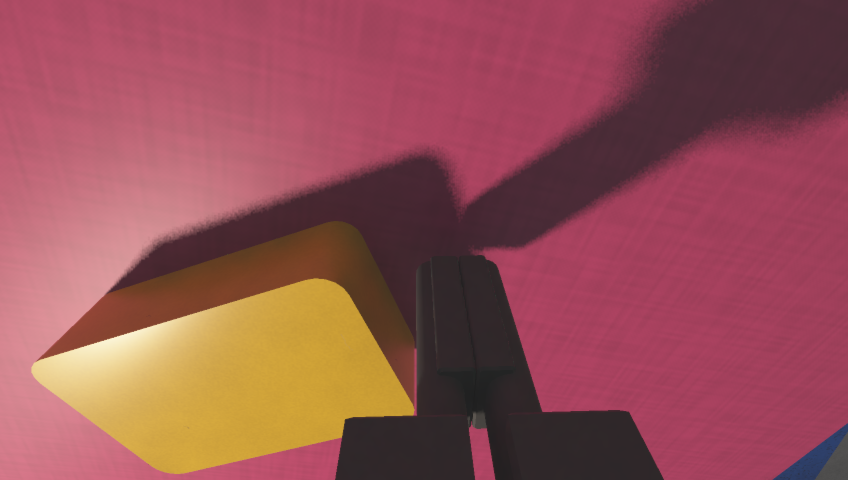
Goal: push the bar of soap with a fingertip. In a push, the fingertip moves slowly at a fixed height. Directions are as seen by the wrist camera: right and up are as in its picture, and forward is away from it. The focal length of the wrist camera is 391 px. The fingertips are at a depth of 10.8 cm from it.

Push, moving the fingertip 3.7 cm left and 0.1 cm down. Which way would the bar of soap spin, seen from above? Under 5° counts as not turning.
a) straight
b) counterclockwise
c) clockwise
b

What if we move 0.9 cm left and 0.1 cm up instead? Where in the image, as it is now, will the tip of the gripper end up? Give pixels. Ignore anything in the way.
(425, 278)

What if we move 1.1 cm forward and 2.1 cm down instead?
(453, 348)
